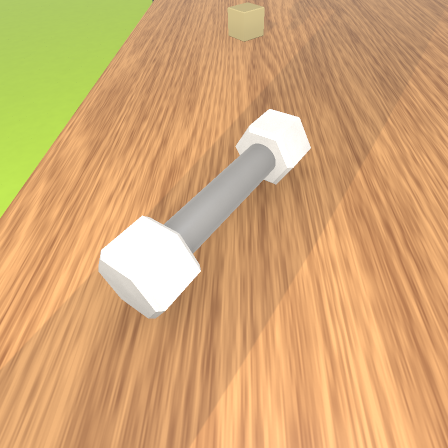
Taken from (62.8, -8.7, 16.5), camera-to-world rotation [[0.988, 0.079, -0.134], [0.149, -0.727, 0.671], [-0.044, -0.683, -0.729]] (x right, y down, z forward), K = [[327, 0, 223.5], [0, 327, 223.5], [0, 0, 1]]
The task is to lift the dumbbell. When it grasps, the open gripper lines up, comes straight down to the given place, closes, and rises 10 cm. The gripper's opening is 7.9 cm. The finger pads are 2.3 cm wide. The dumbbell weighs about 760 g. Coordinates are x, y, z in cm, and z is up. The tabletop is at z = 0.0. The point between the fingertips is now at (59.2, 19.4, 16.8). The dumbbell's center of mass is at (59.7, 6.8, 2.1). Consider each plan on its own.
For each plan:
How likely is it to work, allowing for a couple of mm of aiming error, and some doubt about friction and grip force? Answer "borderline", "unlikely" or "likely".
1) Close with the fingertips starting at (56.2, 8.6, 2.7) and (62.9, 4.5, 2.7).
borderline
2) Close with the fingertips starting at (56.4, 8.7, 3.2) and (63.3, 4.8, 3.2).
unlikely
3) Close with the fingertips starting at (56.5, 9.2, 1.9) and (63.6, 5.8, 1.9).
likely
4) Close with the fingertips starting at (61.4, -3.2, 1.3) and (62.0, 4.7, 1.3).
unlikely
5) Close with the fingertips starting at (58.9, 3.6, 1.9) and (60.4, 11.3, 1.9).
unlikely
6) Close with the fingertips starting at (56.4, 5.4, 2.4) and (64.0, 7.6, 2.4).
unlikely
